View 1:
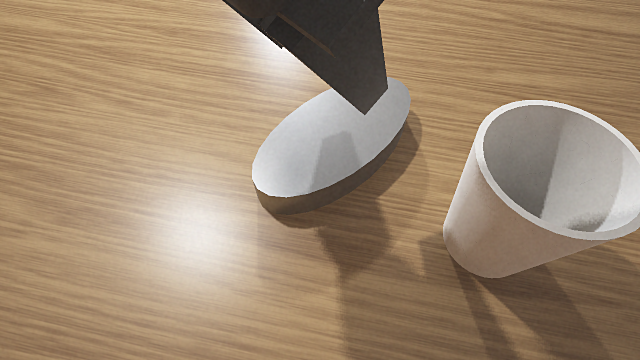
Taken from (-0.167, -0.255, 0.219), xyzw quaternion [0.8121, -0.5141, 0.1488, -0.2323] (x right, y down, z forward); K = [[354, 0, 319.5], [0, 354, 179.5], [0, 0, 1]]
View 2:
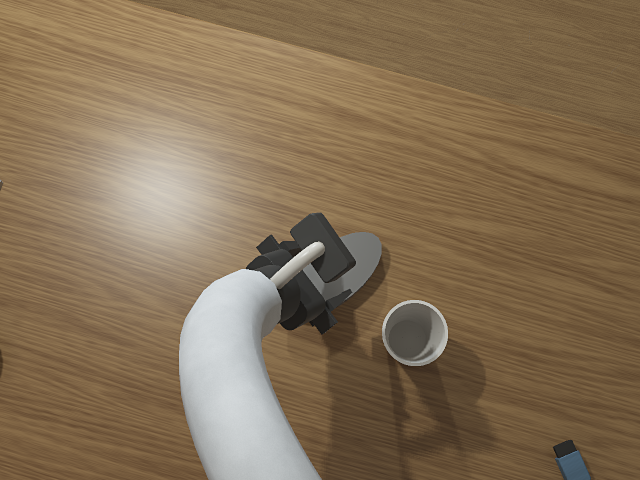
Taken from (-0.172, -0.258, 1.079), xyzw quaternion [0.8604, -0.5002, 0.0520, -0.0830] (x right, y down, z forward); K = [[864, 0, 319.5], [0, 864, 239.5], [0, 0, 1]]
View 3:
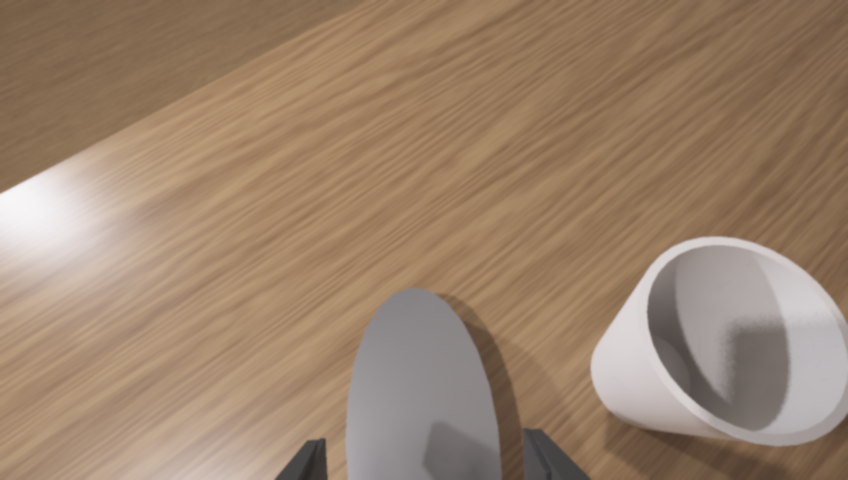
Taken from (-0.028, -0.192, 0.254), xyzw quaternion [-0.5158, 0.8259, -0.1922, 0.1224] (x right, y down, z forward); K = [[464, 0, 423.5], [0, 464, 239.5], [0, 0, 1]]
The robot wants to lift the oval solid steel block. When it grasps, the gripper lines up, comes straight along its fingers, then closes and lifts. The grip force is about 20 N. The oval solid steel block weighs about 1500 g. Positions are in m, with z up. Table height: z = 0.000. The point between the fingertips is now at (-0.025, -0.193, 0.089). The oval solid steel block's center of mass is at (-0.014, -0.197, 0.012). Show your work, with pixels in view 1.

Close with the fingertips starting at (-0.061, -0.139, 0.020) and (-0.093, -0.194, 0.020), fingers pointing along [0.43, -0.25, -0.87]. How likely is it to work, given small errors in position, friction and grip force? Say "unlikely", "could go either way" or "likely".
Open fingertips: (233, 154) and (279, 223)
Their height above the table: 0.020 m
Way in: clear.
The fingers overlap it by 0.005 m from their tips.
They meet a corner or a slope.
That's too steep for friction to hold.
Answer: unlikely
